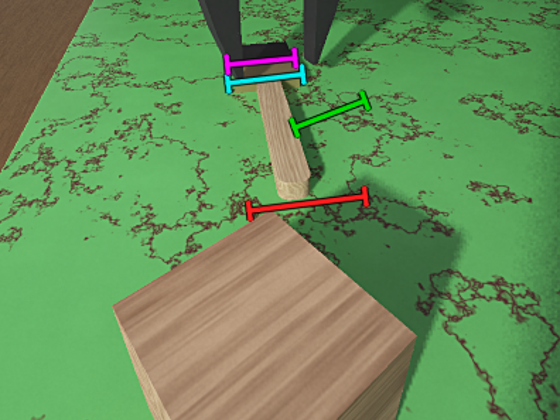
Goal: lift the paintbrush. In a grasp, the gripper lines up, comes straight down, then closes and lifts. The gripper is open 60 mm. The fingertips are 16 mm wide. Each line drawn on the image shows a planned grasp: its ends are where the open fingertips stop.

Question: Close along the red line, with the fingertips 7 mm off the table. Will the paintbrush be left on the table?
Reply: Yes
